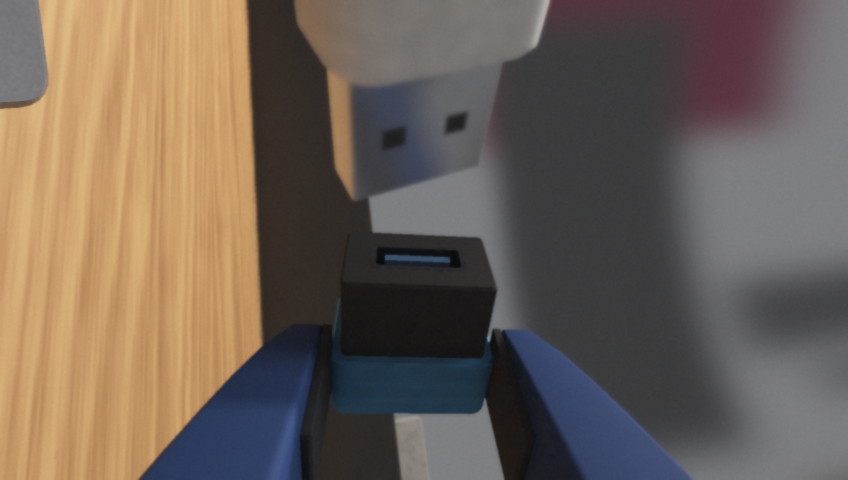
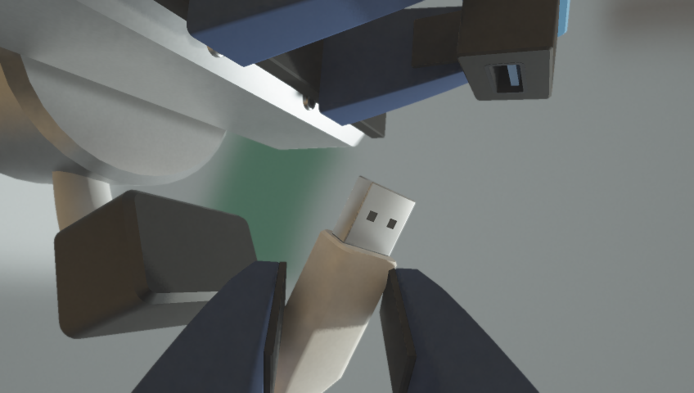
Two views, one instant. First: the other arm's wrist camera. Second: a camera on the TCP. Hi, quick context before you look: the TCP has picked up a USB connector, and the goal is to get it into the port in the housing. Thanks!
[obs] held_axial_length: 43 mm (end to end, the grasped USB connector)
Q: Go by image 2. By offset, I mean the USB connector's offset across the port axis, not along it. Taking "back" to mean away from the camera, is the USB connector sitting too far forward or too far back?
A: too far back
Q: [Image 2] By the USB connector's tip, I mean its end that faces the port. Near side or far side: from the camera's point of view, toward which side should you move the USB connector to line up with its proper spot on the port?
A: Near side
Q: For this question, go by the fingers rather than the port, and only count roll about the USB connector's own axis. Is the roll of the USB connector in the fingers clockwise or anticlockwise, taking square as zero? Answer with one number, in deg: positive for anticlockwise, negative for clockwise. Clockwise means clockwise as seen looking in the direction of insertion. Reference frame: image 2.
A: -29.6
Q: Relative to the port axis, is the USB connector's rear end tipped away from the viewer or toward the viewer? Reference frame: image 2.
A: away
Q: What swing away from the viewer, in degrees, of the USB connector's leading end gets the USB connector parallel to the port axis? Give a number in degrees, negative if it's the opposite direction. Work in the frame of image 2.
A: 4.1
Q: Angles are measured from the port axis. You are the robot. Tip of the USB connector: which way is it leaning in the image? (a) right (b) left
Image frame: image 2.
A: a
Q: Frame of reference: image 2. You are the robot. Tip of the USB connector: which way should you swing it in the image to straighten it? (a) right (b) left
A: b
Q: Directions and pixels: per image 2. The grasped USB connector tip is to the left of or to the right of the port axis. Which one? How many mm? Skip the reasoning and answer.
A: left, 18.6 mm
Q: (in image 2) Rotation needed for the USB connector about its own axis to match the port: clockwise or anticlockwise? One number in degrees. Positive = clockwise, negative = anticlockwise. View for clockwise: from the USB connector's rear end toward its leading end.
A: 25.1
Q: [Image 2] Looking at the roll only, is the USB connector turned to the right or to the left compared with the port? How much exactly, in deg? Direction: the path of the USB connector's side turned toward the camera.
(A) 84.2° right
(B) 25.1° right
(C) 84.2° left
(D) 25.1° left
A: D
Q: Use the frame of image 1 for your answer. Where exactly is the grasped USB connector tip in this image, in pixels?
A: [408, 168]
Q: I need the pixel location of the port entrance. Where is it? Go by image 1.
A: [418, 257]
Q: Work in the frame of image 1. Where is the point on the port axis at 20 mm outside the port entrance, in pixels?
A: [431, 122]
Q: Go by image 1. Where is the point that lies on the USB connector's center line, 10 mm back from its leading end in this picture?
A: [417, 63]
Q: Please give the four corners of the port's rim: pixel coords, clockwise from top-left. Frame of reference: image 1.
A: [376, 246], [457, 250], [461, 268], [375, 264]
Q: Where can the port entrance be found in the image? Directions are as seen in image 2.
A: [507, 79]
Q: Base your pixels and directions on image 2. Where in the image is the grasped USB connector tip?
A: [388, 188]
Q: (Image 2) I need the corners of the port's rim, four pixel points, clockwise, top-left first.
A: [488, 66], [519, 64], [523, 91], [497, 92]
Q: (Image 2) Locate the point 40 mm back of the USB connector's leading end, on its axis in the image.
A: [298, 372]
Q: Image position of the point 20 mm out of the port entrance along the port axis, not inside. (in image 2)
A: [494, 191]
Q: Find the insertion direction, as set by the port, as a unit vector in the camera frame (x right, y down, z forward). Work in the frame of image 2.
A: [0.13, -0.99, 0.07]
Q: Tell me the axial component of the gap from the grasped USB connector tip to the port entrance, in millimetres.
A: 21.4 mm
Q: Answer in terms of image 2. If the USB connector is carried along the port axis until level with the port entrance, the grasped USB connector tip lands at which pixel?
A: [402, 77]
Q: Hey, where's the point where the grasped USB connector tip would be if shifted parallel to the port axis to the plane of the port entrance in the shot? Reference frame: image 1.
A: [395, 346]
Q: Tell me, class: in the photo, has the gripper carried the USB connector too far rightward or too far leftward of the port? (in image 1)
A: It has carried it too far leftward.
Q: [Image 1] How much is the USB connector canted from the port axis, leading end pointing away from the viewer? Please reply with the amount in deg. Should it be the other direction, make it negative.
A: 19.6
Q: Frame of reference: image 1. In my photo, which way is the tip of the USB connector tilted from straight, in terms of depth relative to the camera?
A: Away from the camera
